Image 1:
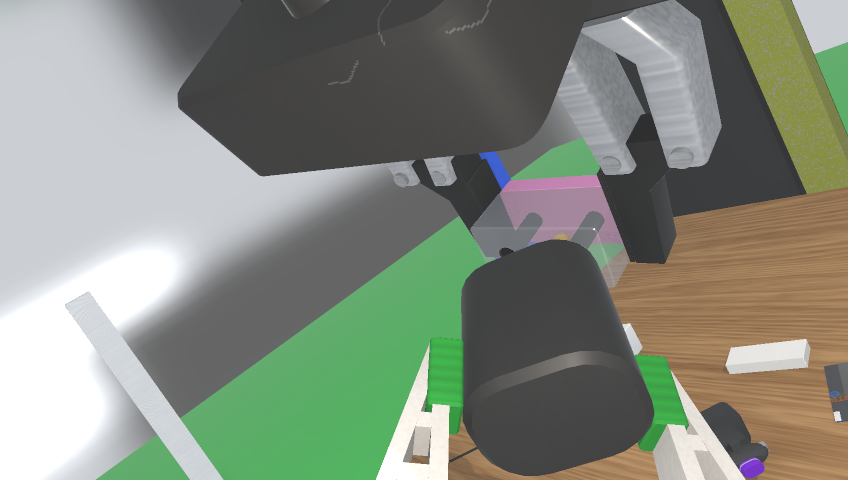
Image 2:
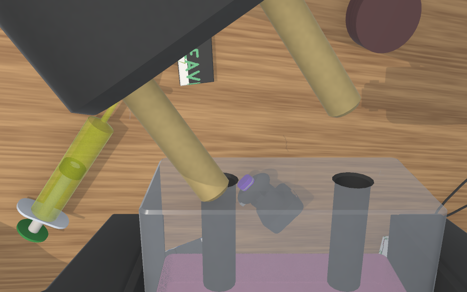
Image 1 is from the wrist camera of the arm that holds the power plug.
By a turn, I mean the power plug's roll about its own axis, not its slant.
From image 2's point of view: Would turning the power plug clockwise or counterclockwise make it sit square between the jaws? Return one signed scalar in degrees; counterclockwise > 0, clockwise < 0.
-31
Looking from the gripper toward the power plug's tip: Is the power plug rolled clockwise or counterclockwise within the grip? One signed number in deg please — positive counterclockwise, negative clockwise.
31
